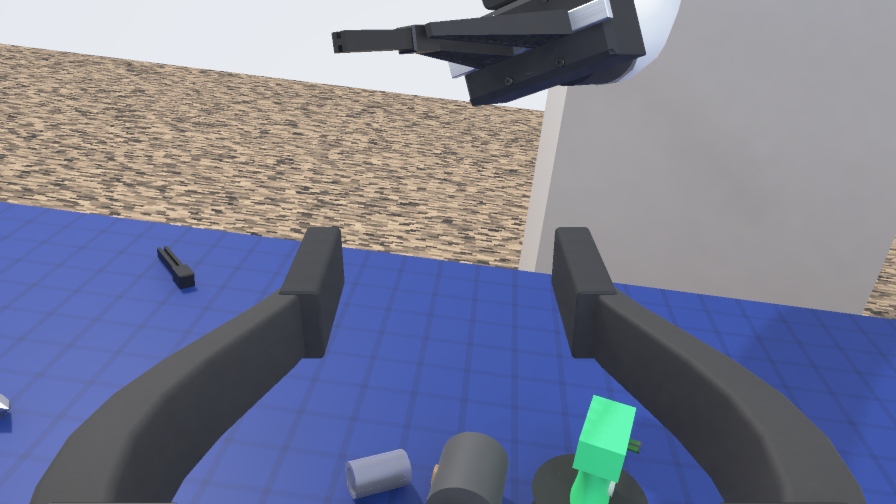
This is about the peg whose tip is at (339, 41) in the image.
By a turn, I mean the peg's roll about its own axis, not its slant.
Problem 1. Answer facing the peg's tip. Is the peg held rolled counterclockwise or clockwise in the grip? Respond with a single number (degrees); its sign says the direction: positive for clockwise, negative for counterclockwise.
12
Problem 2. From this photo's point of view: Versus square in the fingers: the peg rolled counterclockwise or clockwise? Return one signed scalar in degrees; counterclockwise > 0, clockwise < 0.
-12
